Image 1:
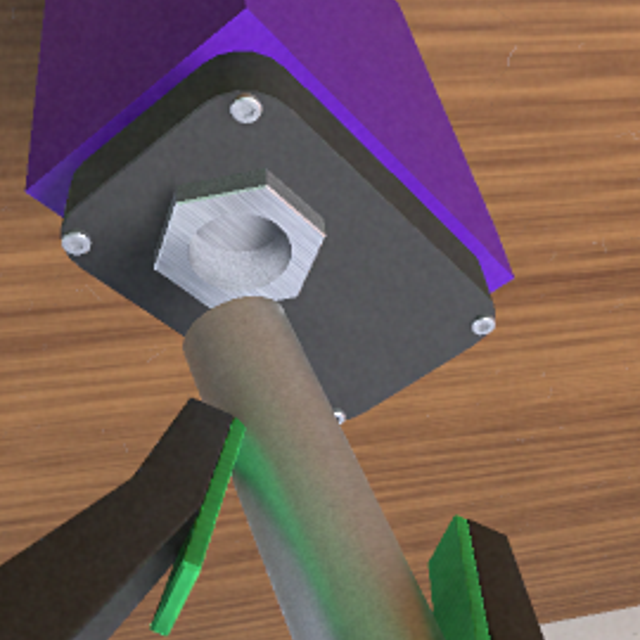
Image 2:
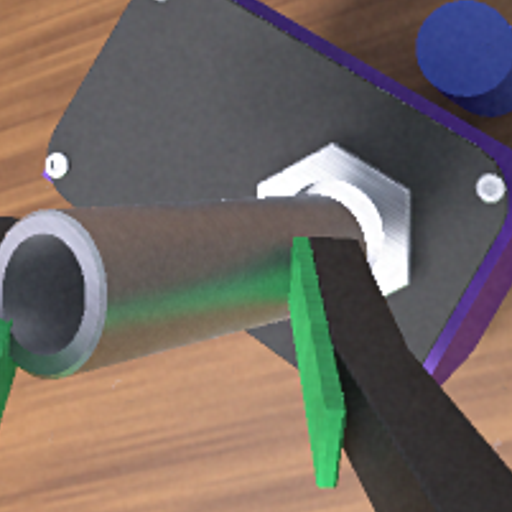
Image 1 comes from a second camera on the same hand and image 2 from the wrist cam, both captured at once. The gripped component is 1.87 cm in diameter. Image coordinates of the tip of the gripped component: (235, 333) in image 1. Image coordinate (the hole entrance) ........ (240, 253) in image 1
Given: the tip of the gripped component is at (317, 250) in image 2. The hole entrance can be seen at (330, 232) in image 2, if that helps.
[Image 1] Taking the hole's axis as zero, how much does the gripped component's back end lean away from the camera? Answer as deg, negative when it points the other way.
6
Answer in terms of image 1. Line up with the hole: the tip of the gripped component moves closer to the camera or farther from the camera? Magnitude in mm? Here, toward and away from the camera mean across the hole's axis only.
farther, 1.3 mm
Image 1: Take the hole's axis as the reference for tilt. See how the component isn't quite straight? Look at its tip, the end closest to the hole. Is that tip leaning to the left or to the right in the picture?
Left
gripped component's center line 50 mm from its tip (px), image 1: (350, 597)
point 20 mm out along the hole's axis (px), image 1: (242, 326)
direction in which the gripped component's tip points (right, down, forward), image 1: [-0.43, -0.66, 0.61]
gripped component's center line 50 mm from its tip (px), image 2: (128, 280)
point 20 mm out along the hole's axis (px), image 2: (311, 243)
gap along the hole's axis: 22.7 mm
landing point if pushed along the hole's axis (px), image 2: (339, 237)
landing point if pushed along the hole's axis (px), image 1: (233, 248)
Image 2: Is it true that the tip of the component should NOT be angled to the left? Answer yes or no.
no
